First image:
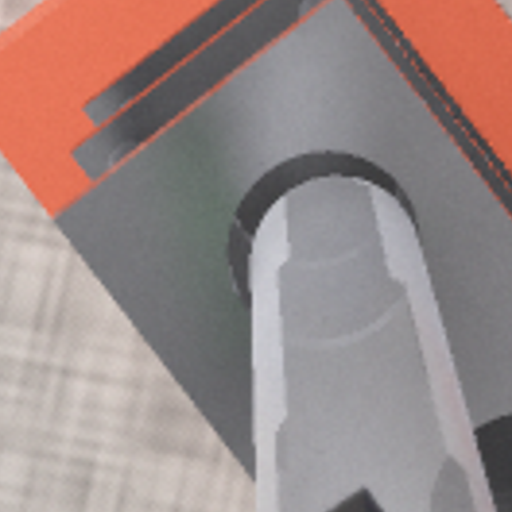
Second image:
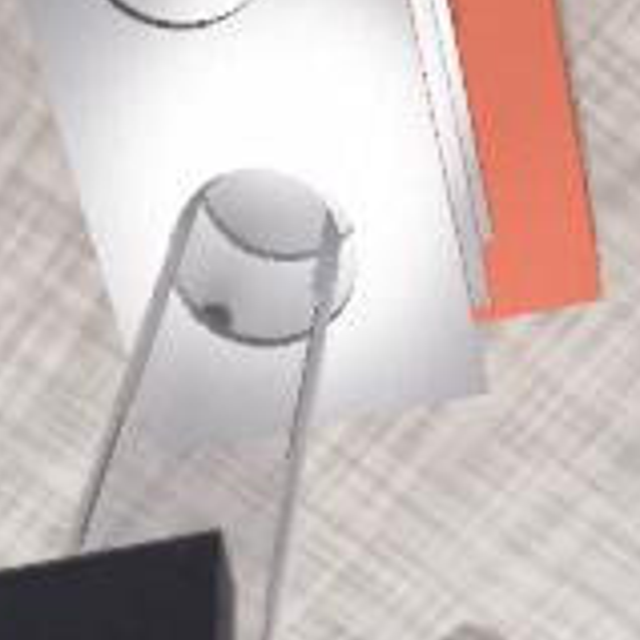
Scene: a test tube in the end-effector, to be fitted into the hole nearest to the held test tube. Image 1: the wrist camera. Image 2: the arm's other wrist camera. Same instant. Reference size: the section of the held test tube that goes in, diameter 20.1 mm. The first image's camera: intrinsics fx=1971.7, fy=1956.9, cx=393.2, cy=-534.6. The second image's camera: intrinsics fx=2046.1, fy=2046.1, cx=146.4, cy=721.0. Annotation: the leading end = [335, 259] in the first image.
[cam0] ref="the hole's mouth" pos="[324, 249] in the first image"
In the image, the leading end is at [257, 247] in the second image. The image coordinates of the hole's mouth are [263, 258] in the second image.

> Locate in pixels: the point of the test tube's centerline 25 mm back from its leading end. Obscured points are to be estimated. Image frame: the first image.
[347, 338]
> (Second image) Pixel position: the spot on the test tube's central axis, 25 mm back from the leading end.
[234, 335]
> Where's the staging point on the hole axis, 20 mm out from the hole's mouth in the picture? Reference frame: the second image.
[244, 327]
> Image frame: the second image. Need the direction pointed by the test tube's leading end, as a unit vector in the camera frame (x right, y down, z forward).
[0.14, -0.57, 0.81]
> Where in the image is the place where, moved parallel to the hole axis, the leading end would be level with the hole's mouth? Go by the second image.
[257, 246]
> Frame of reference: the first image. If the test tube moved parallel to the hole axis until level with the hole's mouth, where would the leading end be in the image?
[335, 258]
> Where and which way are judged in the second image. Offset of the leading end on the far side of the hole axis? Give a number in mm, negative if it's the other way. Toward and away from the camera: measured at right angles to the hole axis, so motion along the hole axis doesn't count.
-1.3
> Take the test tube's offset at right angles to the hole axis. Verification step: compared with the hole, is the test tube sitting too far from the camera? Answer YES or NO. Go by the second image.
NO
